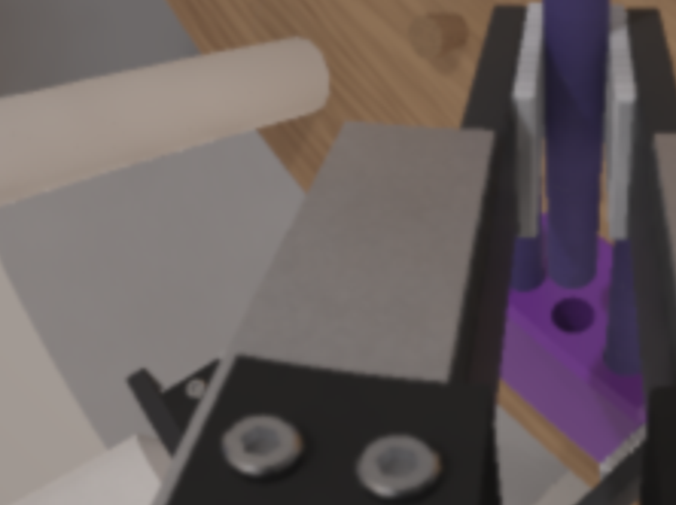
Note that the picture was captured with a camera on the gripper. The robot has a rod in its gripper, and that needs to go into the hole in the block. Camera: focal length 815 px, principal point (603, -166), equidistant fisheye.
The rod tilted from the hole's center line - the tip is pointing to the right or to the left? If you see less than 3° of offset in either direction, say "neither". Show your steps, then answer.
Tip at (572, 270)
50 mm back along its center line: (575, 75)
If it were straight, that would be at (575, 75)
The difference has a component of 0.0 px to the left
At about 7.18 px/mm, that's 0.0 / 7.18 = 0.0 mm
Its rear end leans asin(0.0 / 50) = 0° that way
=> neither
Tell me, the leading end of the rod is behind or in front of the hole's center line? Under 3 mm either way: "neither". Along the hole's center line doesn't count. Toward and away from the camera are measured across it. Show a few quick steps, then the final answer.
Tip at (572, 270), hole at (573, 315)
Gap along the axis ≈ 29.7 mm
Pushed straight in, it lands at (571, 344)
Its miss has a component of 28.9 px toward the viewer
Scale that way ≈ 3.93 px/mm
Offset = 28.9 / 3.93 = 7.4 mm
=> In front
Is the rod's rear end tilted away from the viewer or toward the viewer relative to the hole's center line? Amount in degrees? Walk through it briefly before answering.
Tip at (572, 270)
50 mm back along its center line: (575, 75)
If it were straight, that would be at (575, 75)
The difference has a component of 0.0 px away from the viewer
At about 4.84 px/mm, that's 0.0 / 4.84 = 0.0 mm
Its rear end leans asin(0.0 / 50) = 0° that way
=> 0°
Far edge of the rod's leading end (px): (572, 253)
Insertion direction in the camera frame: [-0.03, 0.90, 0.44]
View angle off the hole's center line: 30°
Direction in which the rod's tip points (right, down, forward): [-0.03, 0.90, 0.44]
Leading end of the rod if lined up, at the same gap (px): (574, 238)
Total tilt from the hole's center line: 0°
